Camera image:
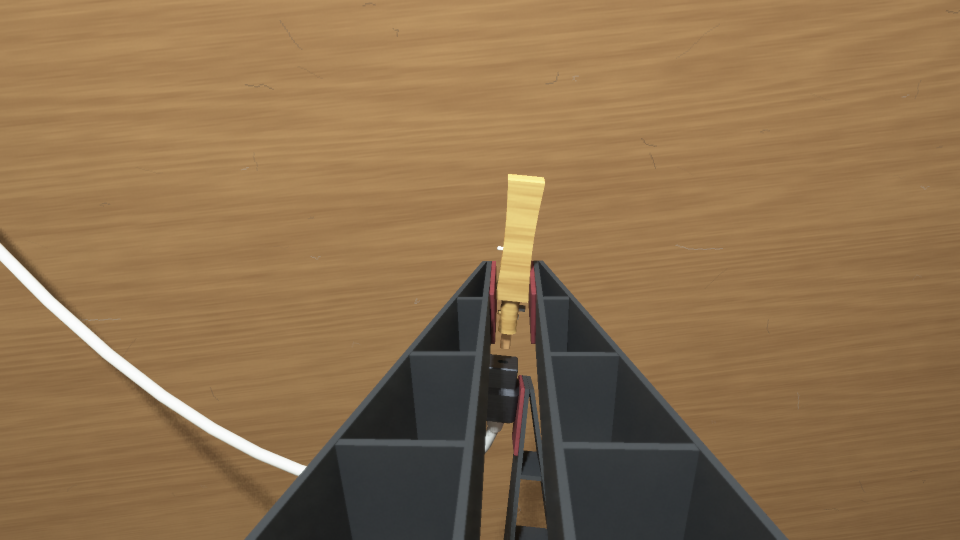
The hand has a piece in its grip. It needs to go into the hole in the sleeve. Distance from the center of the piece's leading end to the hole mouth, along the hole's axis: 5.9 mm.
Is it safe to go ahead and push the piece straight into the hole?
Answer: Yes. It's lined up and straight, so guide it straight in.
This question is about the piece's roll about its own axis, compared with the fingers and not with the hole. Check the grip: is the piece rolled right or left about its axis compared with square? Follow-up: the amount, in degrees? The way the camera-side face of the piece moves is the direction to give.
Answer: Can't tell exactly from this view: probably between 35 degrees left and 6 degrees right. I'd look again from closer, or from another side.
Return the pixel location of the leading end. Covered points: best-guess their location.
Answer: (504, 347)
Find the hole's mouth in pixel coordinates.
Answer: (502, 361)
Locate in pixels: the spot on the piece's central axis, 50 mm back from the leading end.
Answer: (522, 212)
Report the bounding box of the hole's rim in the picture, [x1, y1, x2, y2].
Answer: [497, 360, 508, 363]
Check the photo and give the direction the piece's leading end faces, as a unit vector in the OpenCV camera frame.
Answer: [-0.09, 0.90, 0.43]
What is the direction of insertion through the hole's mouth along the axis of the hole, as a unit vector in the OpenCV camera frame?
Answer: [-0.09, 0.90, 0.43]
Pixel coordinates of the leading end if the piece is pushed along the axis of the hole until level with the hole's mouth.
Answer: (503, 361)
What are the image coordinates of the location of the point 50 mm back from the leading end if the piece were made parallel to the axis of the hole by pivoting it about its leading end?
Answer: (521, 212)
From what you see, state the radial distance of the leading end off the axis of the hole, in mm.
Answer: 0.1 mm
